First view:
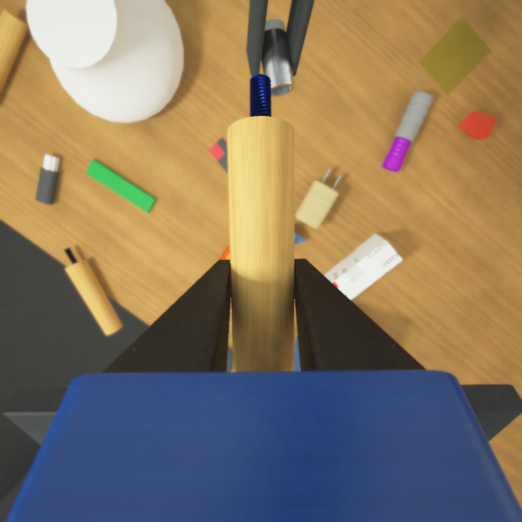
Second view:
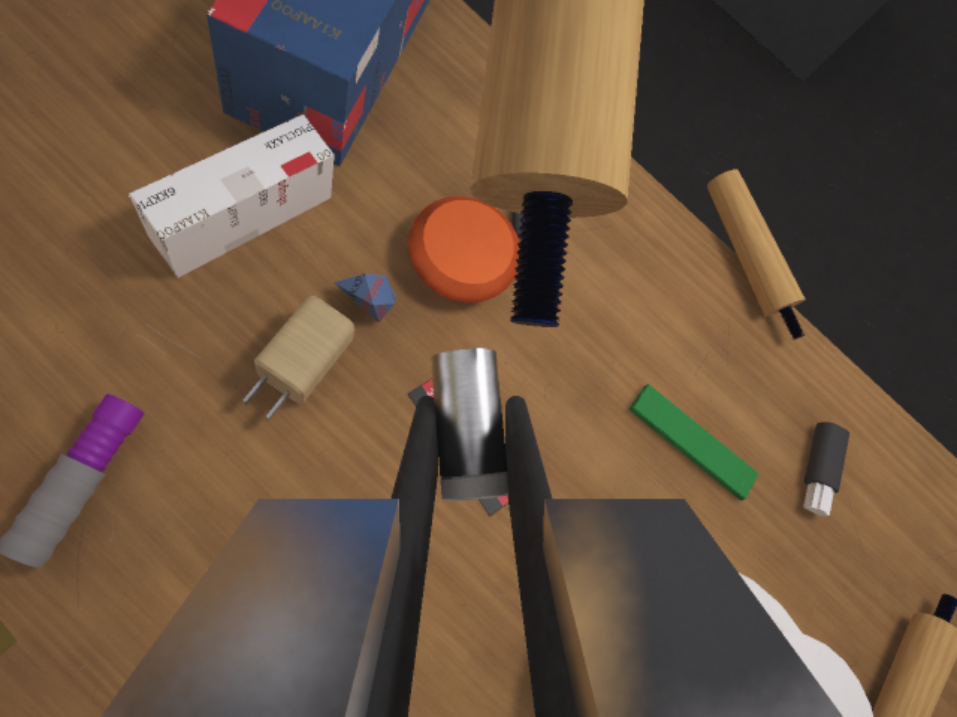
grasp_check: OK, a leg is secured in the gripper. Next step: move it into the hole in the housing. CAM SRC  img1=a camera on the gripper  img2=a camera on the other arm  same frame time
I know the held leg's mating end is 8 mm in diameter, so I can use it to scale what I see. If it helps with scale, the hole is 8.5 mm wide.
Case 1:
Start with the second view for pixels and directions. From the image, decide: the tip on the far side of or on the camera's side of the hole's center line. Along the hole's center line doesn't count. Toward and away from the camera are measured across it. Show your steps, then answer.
The second view: tip at [534, 324], hole at [463, 355]
The first view: tip at [260, 80], hole at [280, 90]
Let g be the gap along the axis, d the offset away from the second view's camera, and s the offset to the right in the second view
s ≈ 12.1 mm
In the second view it looks 3.8 mm out along the axis: 0.99 g - 0.16 d + 0.01 s = 3.8
In the first view it looks -4.8 mm out along the axis: 0.93 g + 0.34 d - 0.12 s = -4.8
Solving: g = 1.5 mm, d = -13.9 mm
Final answer: camera's side
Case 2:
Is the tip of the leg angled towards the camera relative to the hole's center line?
no
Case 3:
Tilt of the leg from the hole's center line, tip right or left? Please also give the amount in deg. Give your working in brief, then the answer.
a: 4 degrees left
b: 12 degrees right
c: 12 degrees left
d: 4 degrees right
Tip at [534, 324]
50 mm back along its center line: [568, 6]
If it were straight, that would be at [503, 32]
The difference has a component of 62.6 px right
At about 6.22 px/mm, that's 62.6 / 6.22 = 10.1 mm
Its tail end leans asin(10.1 / 50) = 12° that way, so its tip points left
Final answer: c
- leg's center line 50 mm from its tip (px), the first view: [261, 216]
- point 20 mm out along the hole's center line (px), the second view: [453, 246]
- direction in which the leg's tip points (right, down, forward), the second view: [-0.11, 0.99, -0.02]
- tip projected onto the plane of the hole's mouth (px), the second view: [535, 333]
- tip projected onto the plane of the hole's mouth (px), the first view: [259, 76]
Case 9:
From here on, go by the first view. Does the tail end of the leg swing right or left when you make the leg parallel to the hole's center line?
right
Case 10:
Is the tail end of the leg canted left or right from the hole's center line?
left
